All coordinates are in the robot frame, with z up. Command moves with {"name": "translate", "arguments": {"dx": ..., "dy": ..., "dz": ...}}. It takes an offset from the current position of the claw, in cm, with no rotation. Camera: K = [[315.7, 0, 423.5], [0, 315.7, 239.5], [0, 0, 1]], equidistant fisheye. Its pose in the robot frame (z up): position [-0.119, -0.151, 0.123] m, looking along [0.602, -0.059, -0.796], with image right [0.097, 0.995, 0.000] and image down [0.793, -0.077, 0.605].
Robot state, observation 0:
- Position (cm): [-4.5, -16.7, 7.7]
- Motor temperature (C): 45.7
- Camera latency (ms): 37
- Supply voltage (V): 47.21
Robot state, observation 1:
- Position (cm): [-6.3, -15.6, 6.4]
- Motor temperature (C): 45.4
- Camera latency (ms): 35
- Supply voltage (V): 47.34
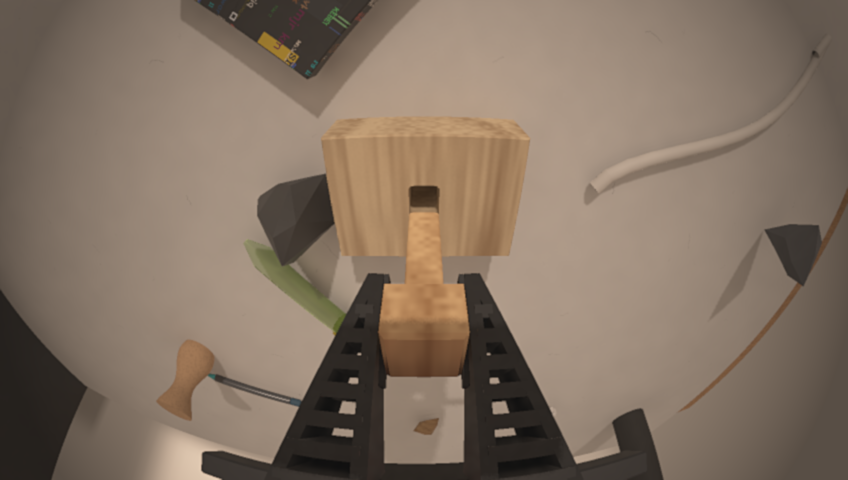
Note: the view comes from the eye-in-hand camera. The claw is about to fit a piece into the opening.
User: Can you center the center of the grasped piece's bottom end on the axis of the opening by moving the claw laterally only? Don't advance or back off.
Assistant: {"name": "translate", "arguments": {"dx": 0.0, "dy": 0.0, "dz": 0.0}}
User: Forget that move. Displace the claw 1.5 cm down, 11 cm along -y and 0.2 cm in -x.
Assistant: {"name": "translate", "arguments": {"dx": -0.2, "dy": -11.0, "dz": -1.5}}
